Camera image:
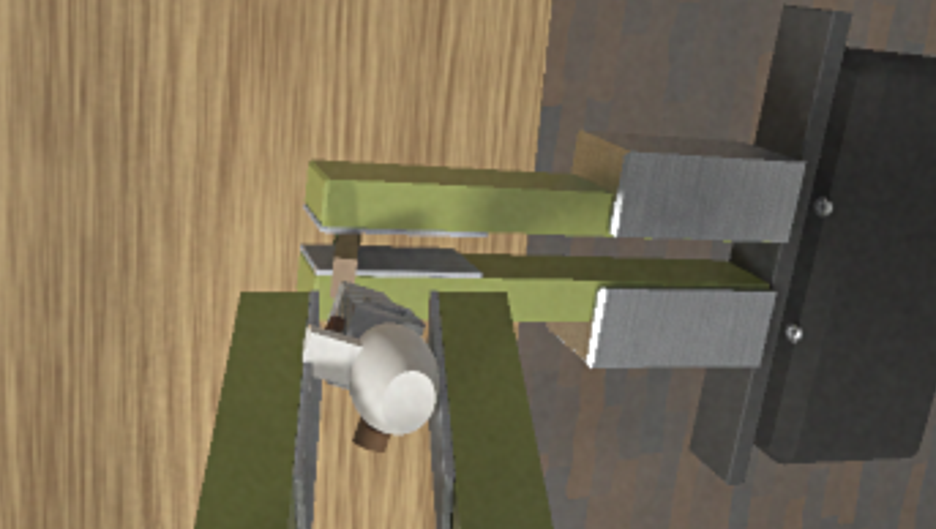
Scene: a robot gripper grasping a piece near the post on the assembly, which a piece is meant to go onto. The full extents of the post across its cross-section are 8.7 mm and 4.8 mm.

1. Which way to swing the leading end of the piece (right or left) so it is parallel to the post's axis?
Right

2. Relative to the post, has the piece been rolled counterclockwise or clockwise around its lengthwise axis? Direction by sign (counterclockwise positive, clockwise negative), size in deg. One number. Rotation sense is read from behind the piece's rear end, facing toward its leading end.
-13

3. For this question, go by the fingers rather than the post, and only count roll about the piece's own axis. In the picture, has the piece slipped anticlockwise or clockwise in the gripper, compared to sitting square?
clockwise

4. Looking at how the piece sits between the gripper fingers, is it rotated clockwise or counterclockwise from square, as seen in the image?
Clockwise

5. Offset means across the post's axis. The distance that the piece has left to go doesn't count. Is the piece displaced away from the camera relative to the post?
Yes

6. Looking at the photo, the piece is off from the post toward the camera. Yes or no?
No

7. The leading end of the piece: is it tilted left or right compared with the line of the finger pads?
Left

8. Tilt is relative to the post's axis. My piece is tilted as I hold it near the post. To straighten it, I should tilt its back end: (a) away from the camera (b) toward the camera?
a
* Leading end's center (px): [353, 319]
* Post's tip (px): [343, 279]
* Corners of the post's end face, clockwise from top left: [334, 257], [357, 260], [353, 300], [329, 297]
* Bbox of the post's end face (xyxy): [329, 257, 357, 300]
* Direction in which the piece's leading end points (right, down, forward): [-0.18, -0.10, 0.98]
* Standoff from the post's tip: 1.79 cm
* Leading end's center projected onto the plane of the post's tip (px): [355, 288]
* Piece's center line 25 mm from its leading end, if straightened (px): [349, 372]
